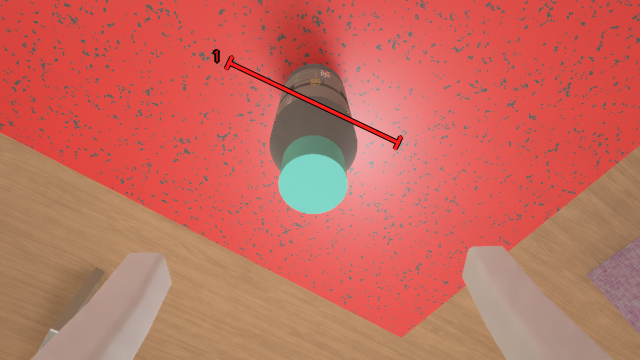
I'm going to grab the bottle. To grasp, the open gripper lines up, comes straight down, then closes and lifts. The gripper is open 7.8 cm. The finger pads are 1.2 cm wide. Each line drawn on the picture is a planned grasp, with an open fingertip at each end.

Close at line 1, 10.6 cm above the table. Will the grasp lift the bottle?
No.
